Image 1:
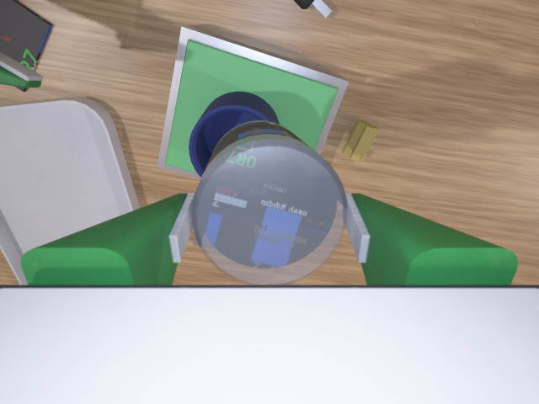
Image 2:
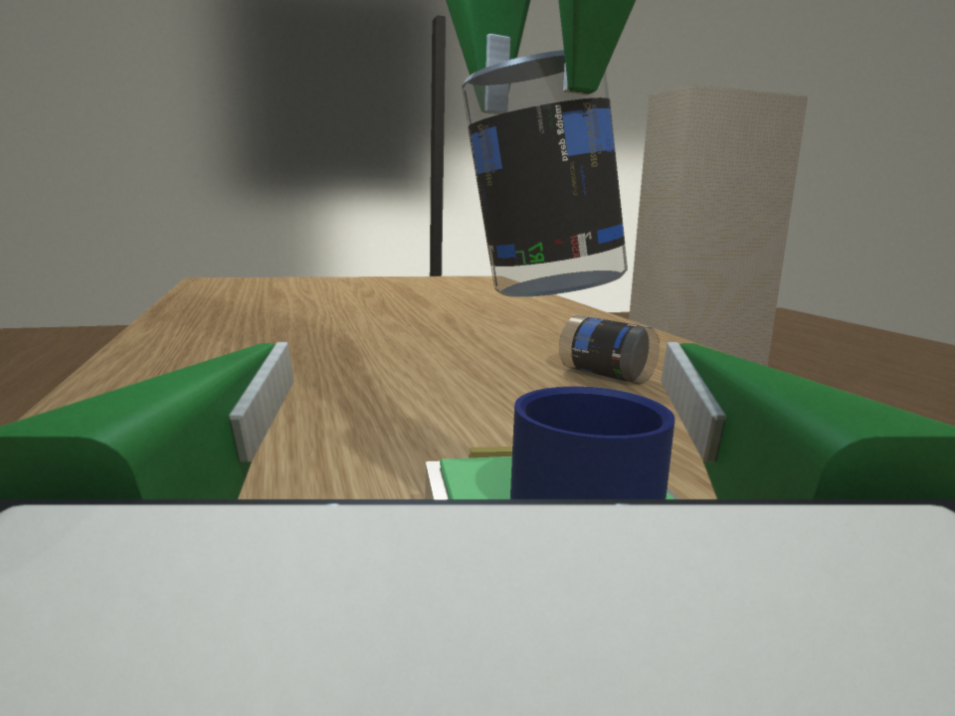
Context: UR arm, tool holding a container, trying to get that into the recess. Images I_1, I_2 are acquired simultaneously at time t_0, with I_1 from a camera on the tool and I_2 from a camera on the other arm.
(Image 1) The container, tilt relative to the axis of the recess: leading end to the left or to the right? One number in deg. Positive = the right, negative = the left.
-3
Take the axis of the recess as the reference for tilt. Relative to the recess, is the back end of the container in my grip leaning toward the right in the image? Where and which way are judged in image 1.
Yes
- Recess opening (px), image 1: (235, 152)
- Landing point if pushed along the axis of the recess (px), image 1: (261, 141)
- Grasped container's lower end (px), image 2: (560, 282)
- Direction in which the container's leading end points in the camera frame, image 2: [0.17, 0.95, 0.25]
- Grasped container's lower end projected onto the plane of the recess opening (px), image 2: (553, 398)
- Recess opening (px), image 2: (592, 409)
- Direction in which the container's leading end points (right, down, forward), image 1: [-0.08, -0.29, 0.95]
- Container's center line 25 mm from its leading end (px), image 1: (261, 180)
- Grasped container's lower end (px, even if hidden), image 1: (259, 169)
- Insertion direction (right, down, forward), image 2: [-0.03, 0.97, 0.24]
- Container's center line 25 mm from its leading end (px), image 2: (552, 220)
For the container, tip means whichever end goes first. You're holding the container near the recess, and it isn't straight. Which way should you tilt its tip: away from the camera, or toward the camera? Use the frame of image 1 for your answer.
toward
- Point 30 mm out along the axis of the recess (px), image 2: (598, 336)
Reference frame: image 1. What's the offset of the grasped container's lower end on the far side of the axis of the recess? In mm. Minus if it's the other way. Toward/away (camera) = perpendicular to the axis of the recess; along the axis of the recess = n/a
-10.4
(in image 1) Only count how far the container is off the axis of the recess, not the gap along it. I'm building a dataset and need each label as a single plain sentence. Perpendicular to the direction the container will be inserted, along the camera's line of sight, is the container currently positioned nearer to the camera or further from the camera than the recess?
It is positioned nearer to the camera.
